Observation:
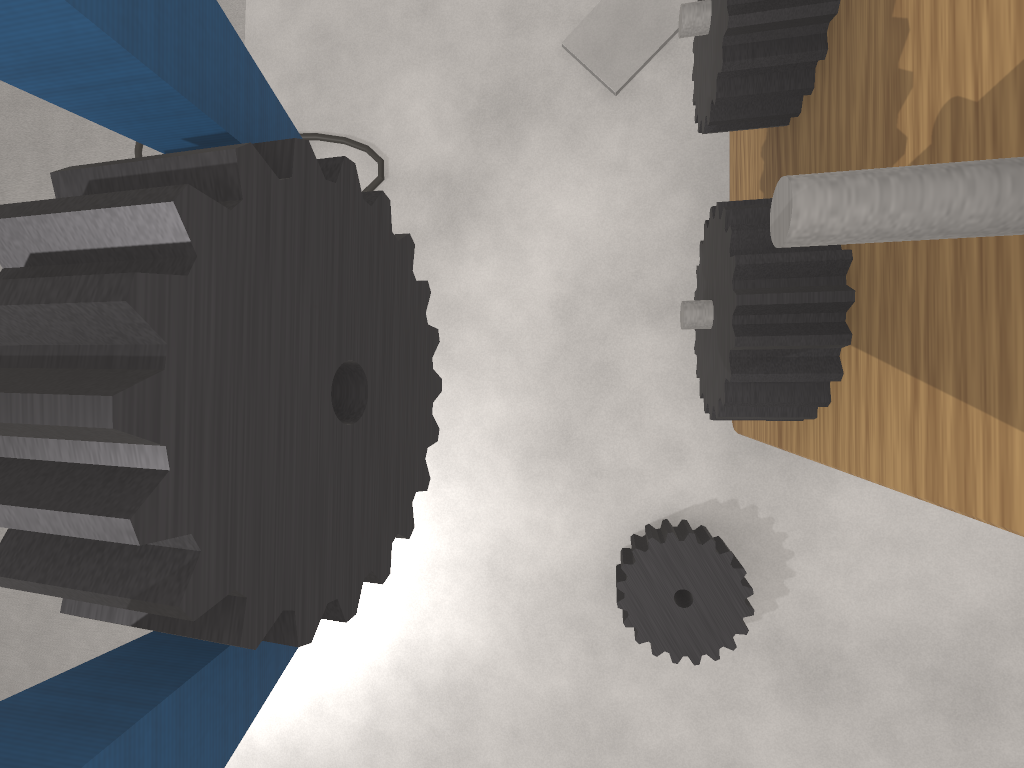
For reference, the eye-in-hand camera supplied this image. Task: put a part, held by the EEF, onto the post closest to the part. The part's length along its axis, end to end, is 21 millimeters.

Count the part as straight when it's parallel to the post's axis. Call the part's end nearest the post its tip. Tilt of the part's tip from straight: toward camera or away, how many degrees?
Toward, 3.9°
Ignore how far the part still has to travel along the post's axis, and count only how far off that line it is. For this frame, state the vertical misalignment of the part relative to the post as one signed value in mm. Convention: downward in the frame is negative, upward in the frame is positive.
-18 mm
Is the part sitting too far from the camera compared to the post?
No
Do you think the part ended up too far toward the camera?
Yes
